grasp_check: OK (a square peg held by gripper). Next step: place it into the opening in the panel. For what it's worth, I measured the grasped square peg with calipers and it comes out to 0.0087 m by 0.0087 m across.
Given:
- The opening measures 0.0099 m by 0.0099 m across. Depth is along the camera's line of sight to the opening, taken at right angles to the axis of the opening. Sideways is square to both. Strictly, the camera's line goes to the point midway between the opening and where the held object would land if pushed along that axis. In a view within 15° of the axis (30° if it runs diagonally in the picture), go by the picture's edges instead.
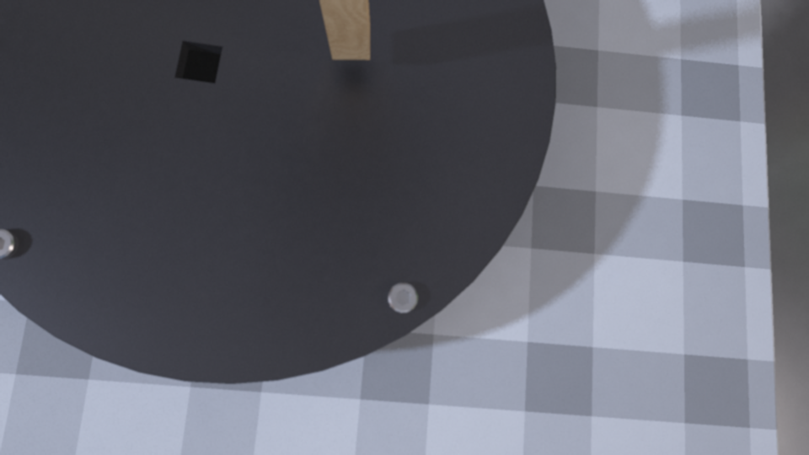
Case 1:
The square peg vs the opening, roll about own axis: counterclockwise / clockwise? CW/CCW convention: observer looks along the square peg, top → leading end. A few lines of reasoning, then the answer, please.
Across its leading end, its midline runs from (332,42) to (369,42)
Matched to the opening, that would run from (333,39) to (369,44)
So it's rolled about 8° counterclockwise
Final answer: Counterclockwise
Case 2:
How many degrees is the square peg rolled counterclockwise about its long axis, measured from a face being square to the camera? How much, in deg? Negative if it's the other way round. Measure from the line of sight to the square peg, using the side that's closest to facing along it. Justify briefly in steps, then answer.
Across its leading end, its midline runs from (332,42) to (369,42)
Square to the camera, that would run from (332,44) to (369,40)
So it's rolled about 7° clockwise
Final answer: -7
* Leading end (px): (351,42)
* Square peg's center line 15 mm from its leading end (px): (346,5)
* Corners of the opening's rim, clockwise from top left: (182,40), (222,46), (215,83), (174,77)
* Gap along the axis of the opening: 8.2 mm
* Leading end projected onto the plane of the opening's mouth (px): (352,58)
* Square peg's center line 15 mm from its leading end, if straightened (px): (348,5)
